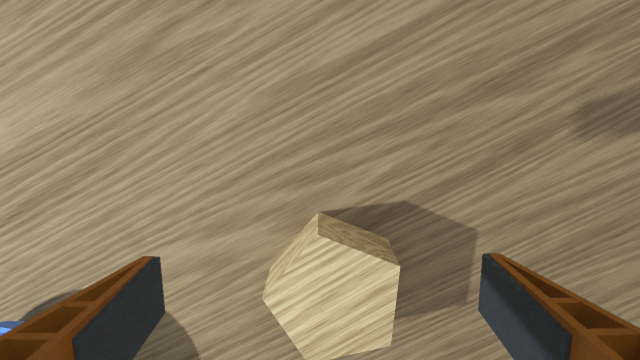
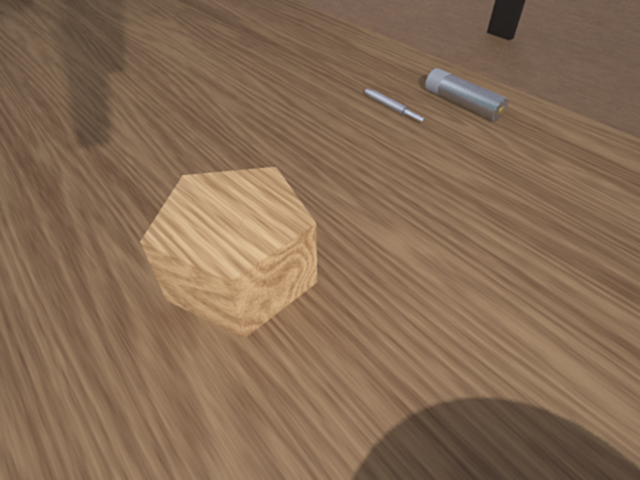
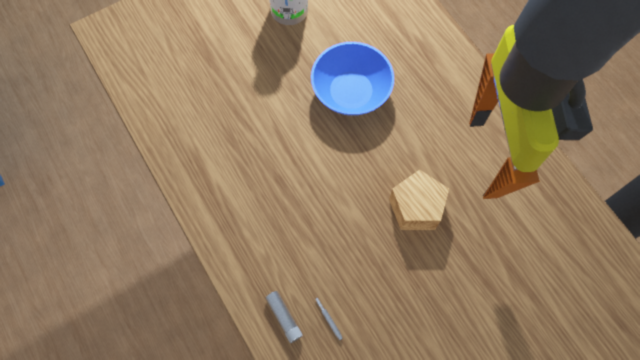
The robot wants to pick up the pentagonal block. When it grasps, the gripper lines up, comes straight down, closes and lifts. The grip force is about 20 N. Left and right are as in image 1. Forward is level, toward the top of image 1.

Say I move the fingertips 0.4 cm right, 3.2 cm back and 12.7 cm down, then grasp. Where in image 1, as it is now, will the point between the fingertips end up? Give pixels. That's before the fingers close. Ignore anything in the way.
(326, 236)

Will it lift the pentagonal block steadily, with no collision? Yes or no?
Yes

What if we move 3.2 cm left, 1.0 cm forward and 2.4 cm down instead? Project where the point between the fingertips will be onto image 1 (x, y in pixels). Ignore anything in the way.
(221, 221)

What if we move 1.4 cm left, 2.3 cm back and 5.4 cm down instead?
(287, 277)

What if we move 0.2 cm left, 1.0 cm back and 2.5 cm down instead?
(315, 277)
